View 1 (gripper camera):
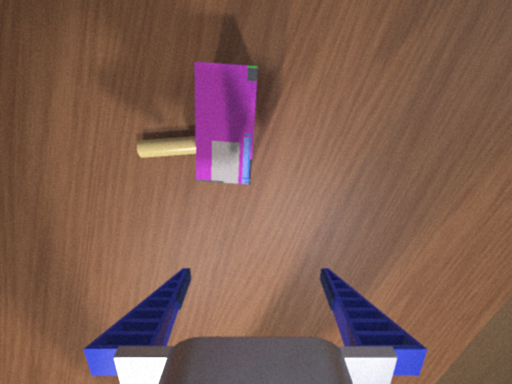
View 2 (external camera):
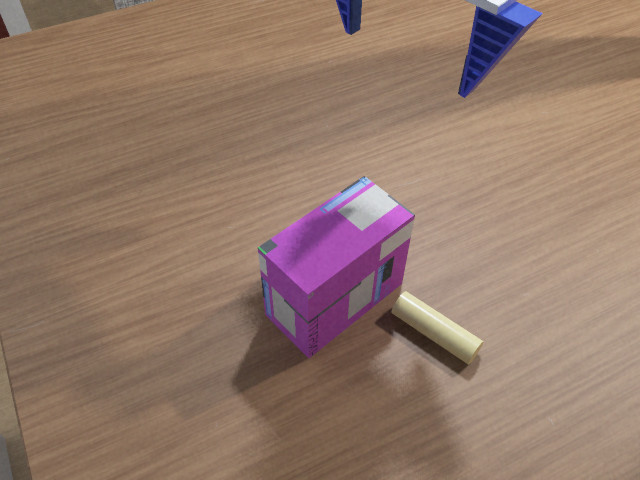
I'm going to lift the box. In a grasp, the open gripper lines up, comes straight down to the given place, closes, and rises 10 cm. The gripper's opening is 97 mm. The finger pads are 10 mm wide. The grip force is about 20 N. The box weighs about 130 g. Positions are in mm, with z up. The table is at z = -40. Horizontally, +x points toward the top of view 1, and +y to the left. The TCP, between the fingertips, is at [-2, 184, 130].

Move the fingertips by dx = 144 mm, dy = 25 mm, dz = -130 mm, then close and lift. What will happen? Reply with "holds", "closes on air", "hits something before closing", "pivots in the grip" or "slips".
holds
